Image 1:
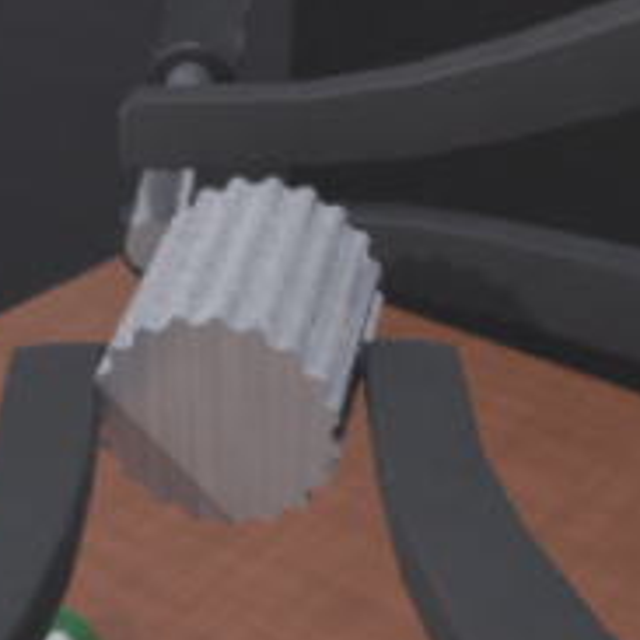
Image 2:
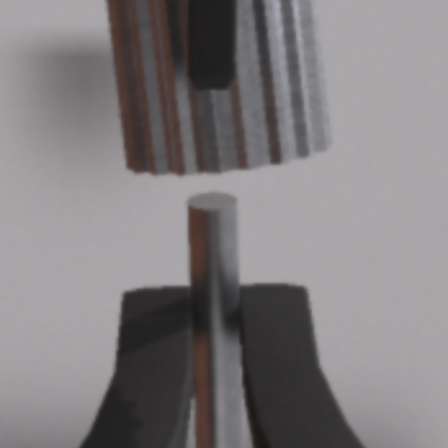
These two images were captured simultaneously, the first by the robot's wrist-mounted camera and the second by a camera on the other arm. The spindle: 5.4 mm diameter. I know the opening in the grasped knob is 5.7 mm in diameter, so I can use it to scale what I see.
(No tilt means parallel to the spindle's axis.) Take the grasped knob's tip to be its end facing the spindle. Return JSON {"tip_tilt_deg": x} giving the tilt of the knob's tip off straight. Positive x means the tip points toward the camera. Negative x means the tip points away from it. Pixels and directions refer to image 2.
{"tip_tilt_deg": 9}
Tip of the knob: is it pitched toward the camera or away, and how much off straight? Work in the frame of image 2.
Toward, 9°
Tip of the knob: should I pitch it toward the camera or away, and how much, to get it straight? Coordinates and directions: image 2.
Away, 9°
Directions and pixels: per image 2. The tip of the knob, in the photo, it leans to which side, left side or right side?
right
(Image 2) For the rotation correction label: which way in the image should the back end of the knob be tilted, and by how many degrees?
Right, 5°
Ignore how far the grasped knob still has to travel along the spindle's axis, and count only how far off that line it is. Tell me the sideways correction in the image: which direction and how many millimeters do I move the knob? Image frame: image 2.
Left, 1.8 mm
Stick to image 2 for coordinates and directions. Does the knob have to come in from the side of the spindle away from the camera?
No
